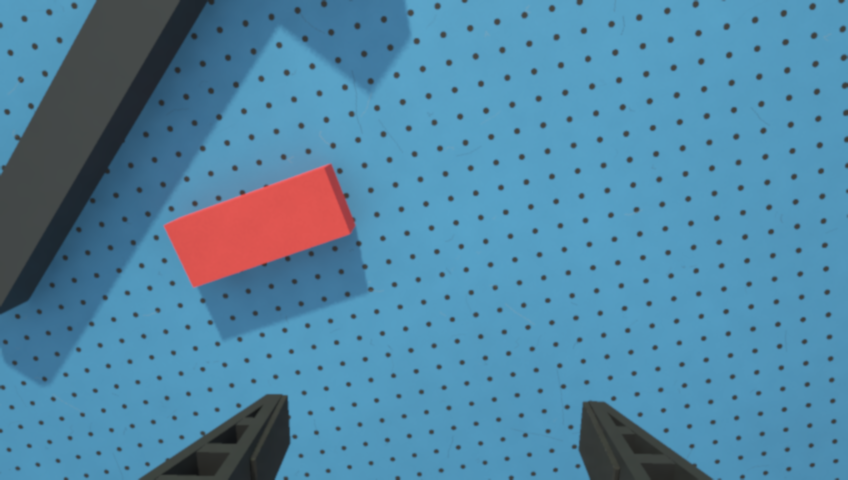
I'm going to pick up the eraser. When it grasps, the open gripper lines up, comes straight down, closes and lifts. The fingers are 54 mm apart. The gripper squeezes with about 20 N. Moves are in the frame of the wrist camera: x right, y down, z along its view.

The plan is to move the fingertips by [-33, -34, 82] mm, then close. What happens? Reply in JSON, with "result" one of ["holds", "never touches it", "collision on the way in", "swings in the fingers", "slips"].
{"result": "collision on the way in"}

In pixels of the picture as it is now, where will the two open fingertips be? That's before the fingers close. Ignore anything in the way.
[249, 239] and [410, 241]

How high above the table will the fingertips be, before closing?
2 mm

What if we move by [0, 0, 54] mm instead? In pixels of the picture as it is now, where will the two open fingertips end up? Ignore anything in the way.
[335, 358] and [526, 362]

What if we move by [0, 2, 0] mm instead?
[289, 430] and [580, 437]
